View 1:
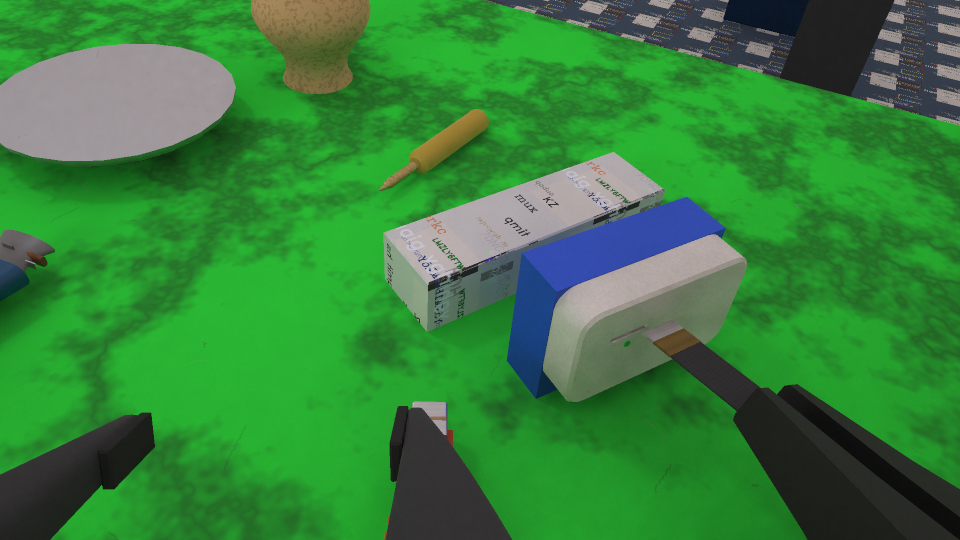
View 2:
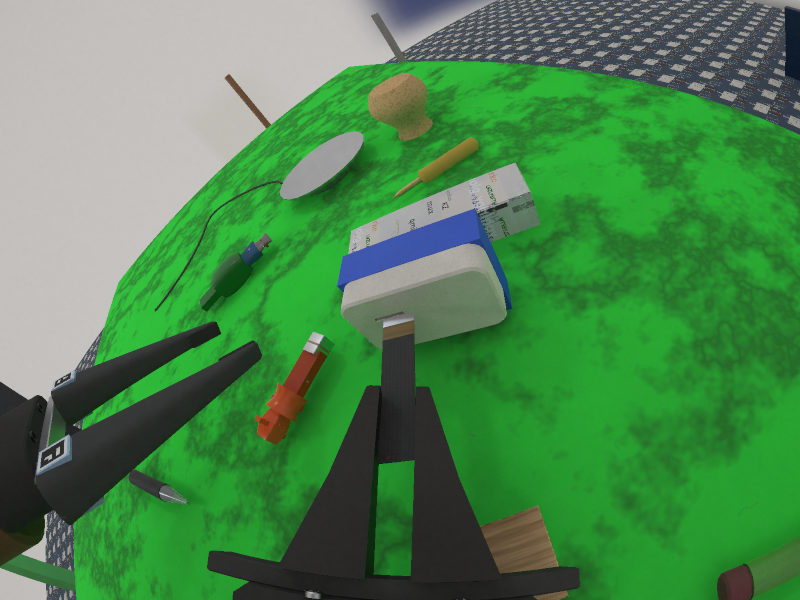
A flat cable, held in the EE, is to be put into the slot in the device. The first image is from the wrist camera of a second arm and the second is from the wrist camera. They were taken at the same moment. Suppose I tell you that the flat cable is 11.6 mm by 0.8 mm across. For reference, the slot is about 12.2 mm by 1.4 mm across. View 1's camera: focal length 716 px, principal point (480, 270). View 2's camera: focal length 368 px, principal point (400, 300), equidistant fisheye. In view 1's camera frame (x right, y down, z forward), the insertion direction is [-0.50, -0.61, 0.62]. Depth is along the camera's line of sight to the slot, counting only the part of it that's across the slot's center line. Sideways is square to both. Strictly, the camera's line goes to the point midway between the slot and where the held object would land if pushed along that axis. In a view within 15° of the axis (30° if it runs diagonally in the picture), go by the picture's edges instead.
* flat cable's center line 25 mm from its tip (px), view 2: (397, 374)
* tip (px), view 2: (398, 316)
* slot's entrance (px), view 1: (629, 333)
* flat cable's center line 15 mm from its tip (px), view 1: (700, 361)
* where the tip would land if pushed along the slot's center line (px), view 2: (398, 308)
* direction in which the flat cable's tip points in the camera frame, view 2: [0.01, -0.72, 0.70]
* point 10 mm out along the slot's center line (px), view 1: (653, 359)
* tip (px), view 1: (657, 327)
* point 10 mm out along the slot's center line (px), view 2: (387, 339)
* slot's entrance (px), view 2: (389, 316)
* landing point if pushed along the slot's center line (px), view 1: (649, 318)
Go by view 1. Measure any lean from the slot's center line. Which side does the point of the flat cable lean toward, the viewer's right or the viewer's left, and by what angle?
The viewer's left, 7°
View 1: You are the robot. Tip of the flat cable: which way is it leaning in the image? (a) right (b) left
b
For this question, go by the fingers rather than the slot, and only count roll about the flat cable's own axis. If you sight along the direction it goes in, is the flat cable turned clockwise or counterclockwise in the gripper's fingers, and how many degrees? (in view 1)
Counterclockwise, 20 degrees
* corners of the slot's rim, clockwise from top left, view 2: (374, 319), (402, 311), (404, 313), (376, 321)
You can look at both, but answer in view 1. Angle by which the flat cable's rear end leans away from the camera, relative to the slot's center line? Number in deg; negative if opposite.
-1
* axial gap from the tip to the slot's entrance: 3 mm
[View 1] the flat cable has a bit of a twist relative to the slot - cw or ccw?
cw
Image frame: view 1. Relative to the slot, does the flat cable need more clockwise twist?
No.
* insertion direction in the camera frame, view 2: [0.04, -0.79, 0.61]
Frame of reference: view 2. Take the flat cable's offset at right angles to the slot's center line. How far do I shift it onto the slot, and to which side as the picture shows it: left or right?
3 mm to the left
